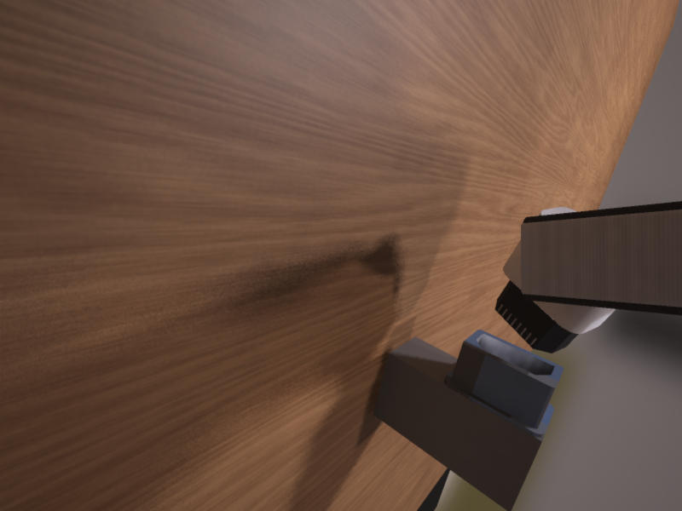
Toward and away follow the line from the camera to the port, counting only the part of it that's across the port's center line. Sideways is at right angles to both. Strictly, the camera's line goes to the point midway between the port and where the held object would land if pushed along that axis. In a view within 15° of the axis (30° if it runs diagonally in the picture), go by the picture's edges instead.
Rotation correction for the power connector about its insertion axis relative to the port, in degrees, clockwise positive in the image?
-20

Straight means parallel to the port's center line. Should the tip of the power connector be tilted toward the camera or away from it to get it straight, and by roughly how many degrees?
Toward the camera, 19°

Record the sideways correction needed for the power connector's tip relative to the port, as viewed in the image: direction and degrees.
Right, 12°

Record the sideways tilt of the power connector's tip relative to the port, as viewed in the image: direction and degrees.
Left, 12°

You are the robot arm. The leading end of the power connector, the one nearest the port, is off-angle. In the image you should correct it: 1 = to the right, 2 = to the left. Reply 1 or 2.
1

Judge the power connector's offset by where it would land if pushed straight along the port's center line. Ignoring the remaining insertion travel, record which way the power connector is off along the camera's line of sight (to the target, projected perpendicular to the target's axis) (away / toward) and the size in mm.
Away, 3.3 mm

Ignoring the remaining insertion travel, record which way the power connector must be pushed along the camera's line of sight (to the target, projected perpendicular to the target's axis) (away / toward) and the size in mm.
Toward, 3.3 mm
